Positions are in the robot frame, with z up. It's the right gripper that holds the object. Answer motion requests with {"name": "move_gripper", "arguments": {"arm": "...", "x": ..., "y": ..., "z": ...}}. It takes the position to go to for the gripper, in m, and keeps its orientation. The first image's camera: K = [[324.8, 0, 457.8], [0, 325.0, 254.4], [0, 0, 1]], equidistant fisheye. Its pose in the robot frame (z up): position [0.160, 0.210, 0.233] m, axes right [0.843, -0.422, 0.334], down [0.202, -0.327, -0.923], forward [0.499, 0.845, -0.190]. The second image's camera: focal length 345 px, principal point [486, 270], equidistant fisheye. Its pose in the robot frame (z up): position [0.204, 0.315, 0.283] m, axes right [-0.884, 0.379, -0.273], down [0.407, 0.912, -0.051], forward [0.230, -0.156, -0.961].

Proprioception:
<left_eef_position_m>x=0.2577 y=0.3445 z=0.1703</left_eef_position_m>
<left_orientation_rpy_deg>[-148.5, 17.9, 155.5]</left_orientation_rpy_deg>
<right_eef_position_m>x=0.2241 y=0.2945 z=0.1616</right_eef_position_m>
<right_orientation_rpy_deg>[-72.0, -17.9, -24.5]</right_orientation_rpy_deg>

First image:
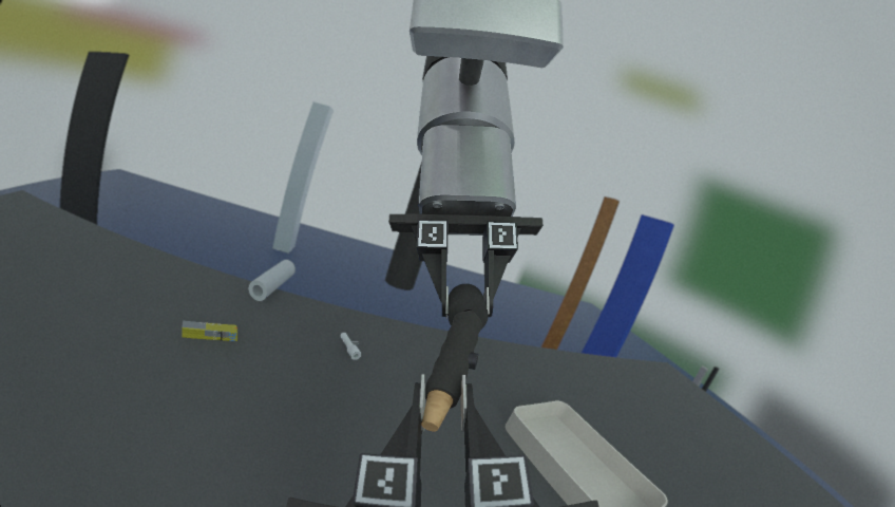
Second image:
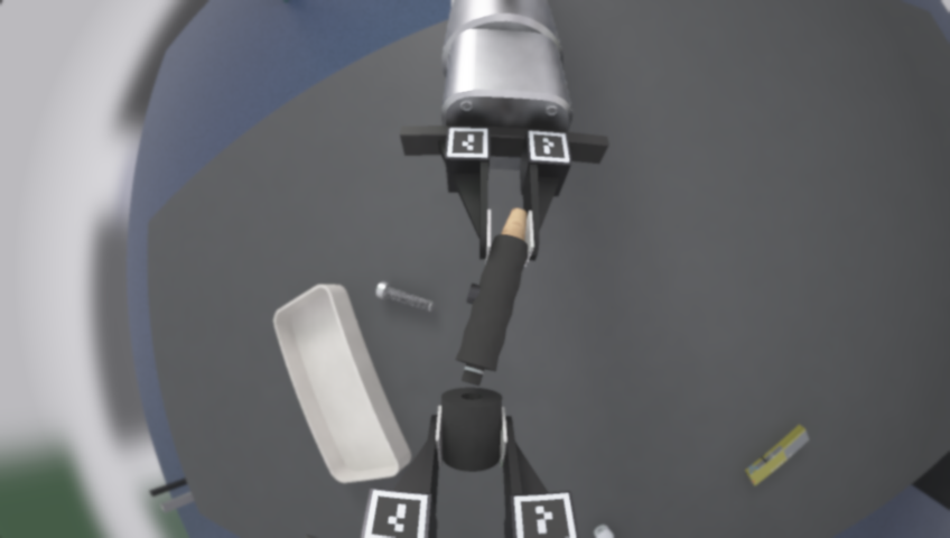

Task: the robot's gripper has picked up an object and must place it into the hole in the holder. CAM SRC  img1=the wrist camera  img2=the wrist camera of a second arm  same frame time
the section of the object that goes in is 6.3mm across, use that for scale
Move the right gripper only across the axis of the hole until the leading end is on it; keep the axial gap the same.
{"name": "move_gripper", "arguments": {"arm": "right", "x": 0.2244, "y": 0.2943, "z": 0.1588}}
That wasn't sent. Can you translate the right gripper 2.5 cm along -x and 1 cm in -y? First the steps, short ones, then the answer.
Now at x=0.2241 y=0.2945 z=0.1616
Move by x=-0.0250 y=-0.0100 z=0.0000
x: 0.2241 - 0.0250 = 0.1991
y: 0.2945 - 0.0100 = 0.2845
z: 0.1616 + 0.0000 = 0.1616
So: {"name": "move_gripper", "arguments": {"arm": "right", "x": 0.1991, "y": 0.2845, "z": 0.1616}}
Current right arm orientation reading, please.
[-72.0, -17.9, -24.5]
